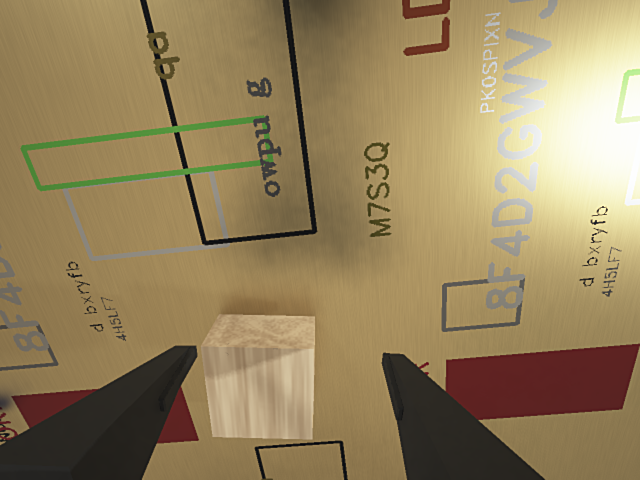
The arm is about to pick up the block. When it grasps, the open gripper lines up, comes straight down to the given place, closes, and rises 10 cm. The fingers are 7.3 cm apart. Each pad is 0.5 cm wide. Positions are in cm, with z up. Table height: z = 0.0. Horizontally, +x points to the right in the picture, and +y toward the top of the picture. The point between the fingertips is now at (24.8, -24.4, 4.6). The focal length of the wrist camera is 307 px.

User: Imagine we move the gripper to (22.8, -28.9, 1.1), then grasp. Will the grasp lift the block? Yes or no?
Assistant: Yes
